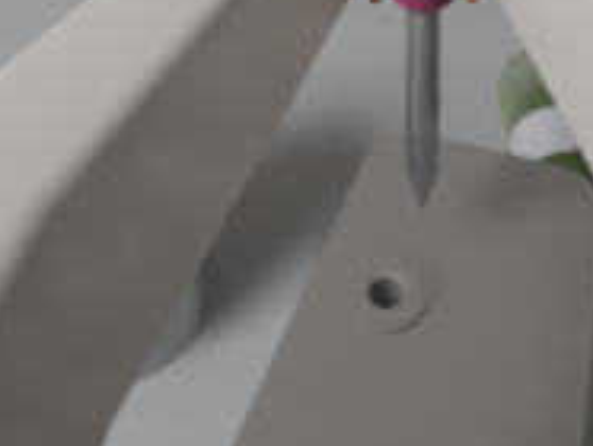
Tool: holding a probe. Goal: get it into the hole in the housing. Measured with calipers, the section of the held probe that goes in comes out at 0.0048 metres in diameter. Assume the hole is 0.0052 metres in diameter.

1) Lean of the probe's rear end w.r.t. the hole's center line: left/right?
left
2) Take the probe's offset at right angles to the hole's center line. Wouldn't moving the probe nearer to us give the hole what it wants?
Yes
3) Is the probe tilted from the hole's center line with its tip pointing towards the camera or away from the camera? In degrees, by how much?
2.2° towards
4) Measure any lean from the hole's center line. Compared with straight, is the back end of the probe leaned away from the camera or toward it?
Away from the camera
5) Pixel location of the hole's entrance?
(387, 289)
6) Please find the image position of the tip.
(422, 207)
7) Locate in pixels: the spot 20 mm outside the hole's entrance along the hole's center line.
(390, 194)
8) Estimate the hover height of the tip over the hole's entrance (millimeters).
9
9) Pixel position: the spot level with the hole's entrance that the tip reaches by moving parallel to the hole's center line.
(420, 247)
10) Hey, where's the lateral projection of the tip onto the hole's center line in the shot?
(388, 248)
